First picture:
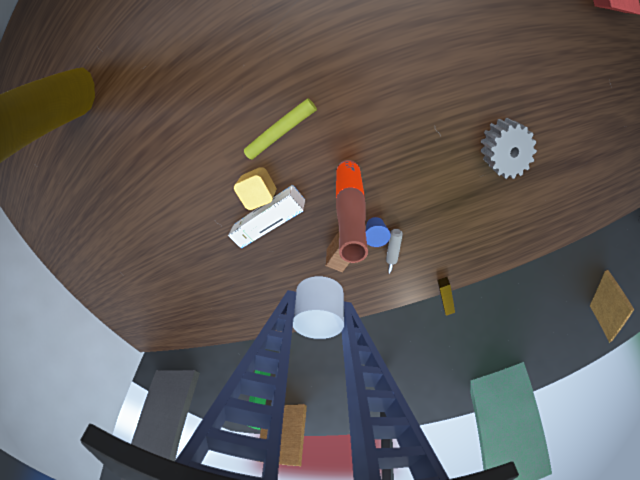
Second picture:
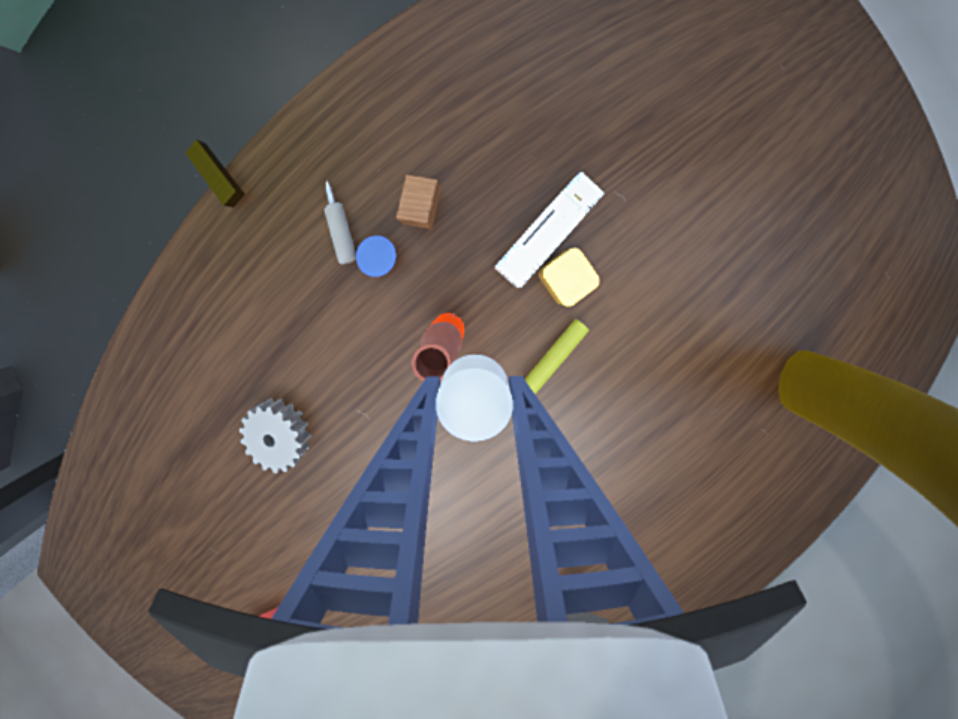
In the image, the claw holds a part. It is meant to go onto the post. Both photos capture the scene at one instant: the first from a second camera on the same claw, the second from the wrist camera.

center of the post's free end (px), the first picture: (353, 252)
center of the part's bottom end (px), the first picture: (319, 292)
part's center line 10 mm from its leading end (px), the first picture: (318, 308)
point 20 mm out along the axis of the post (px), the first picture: (354, 277)
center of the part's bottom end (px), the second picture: (474, 387)
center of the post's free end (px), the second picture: (431, 363)
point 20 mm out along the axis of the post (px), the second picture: (426, 375)
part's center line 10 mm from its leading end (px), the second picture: (474, 396)
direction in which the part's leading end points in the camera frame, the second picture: [0.00, -0.22, 0.98]
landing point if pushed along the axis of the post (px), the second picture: (474, 364)
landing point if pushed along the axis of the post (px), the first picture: (323, 245)
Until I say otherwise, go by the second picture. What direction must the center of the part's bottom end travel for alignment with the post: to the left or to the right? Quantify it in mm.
left, 18 mm
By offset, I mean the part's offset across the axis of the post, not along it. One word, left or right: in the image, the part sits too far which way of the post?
right
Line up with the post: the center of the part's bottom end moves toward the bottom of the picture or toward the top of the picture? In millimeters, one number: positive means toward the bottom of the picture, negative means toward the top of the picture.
0
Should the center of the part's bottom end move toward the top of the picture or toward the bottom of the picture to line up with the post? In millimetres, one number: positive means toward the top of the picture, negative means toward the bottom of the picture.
0
